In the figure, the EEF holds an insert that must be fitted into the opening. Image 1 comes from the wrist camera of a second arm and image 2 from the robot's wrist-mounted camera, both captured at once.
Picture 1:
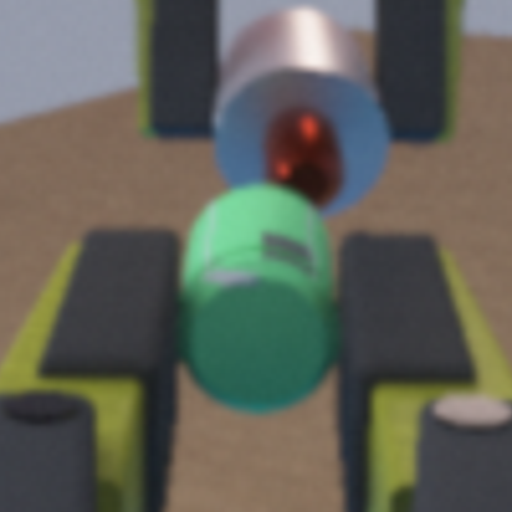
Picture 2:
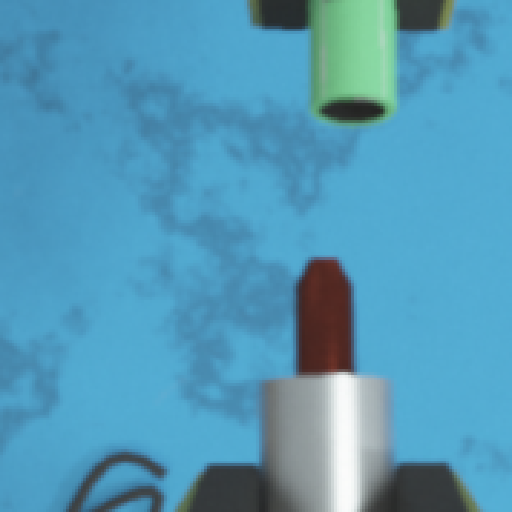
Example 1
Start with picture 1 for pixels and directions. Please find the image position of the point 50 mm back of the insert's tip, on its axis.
(295, 87)
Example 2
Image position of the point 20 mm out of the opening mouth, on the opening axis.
(260, 200)
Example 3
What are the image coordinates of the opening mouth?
(259, 256)
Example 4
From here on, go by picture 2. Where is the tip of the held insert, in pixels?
(323, 260)
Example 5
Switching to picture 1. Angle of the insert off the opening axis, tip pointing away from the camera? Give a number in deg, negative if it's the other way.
0.2
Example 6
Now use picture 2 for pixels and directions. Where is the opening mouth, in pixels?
(352, 111)
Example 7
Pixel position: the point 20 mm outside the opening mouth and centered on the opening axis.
(354, 240)
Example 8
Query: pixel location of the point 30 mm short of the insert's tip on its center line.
(327, 462)
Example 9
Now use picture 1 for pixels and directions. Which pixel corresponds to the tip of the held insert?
(305, 184)
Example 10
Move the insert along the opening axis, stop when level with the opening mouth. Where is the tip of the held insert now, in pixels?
(310, 247)
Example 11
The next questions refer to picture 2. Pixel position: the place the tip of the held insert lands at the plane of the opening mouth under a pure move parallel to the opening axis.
(322, 108)
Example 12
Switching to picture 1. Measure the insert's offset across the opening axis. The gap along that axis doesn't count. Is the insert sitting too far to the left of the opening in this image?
No
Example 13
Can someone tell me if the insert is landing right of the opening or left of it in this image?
It's landing right of it.
